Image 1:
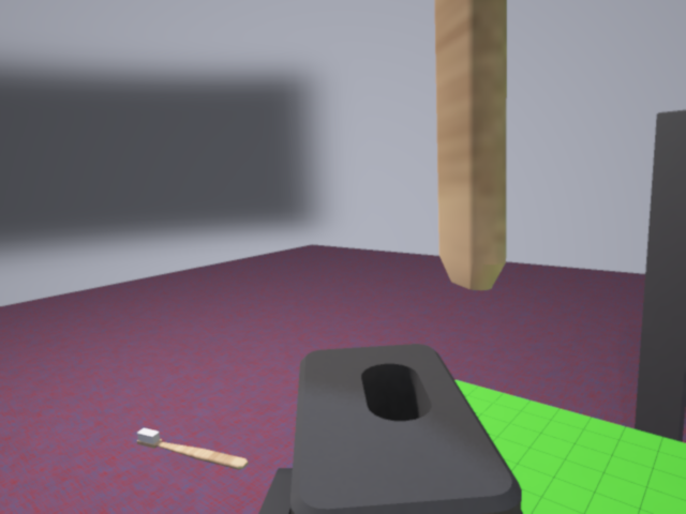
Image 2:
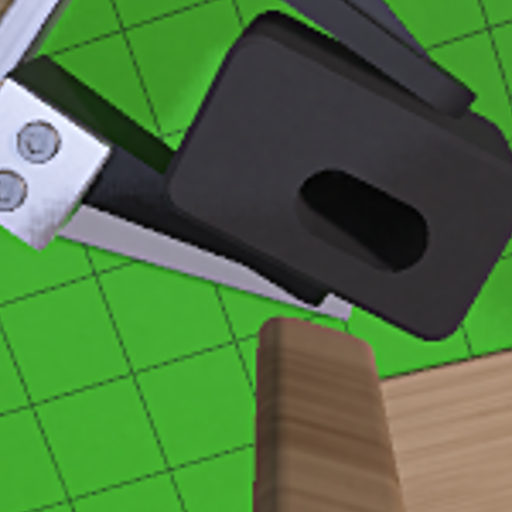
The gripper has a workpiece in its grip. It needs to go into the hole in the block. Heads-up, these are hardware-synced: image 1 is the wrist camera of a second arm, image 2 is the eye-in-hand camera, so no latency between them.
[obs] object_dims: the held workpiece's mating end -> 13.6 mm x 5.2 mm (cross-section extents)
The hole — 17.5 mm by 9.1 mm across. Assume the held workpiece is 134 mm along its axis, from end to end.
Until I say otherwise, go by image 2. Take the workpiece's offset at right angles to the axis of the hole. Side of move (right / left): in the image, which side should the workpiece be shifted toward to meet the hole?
Right
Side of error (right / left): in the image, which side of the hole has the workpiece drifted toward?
Left
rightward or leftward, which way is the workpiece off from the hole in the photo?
leftward
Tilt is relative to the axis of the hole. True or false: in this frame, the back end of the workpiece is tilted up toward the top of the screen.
False
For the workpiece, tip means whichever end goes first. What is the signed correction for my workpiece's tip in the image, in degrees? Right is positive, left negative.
4°
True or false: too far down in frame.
True
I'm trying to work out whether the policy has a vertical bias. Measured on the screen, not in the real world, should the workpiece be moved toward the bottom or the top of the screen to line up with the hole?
Top
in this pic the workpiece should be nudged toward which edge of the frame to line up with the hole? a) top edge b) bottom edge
a
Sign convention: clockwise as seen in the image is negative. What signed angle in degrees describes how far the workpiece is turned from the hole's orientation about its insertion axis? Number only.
10
